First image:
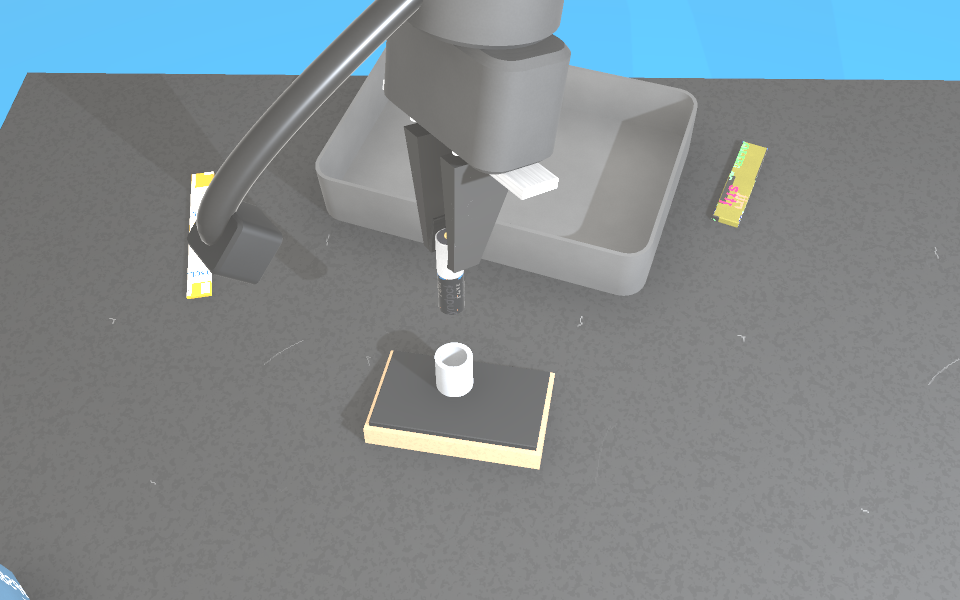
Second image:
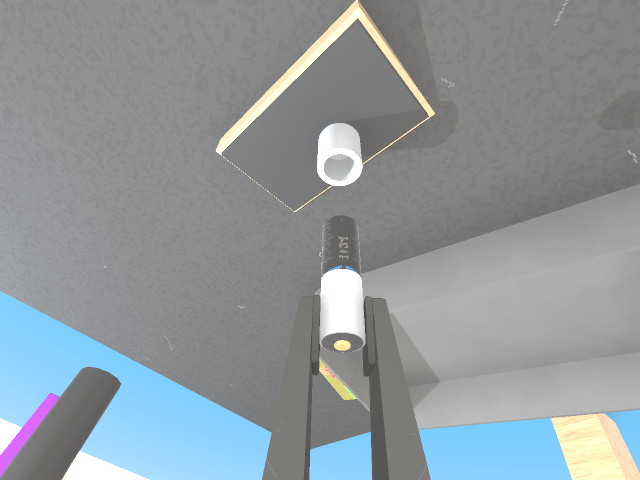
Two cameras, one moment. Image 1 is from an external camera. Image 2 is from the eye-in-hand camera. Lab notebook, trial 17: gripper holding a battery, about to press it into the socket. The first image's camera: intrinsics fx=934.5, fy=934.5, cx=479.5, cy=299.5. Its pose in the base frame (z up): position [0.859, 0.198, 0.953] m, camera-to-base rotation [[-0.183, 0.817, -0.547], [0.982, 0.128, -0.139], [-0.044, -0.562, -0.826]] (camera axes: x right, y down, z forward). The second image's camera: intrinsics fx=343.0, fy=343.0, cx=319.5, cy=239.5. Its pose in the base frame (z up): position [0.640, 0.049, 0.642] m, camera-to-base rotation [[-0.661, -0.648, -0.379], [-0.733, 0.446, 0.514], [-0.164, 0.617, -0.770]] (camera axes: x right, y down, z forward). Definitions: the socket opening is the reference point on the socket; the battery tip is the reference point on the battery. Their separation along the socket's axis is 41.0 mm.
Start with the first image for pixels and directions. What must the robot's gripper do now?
It's lined up and straight, so push it straight in.
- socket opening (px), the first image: (453, 356)
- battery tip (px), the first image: (451, 306)
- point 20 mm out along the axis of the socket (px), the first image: (452, 332)
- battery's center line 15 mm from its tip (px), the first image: (451, 286)
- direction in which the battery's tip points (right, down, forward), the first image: [0.01, 0.71, 0.70]
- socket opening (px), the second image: (339, 167)
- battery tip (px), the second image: (340, 227)
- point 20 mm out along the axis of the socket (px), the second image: (340, 194)
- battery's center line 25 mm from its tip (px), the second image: (341, 277)
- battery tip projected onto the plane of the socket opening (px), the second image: (339, 167)
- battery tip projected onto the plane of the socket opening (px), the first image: (453, 356)
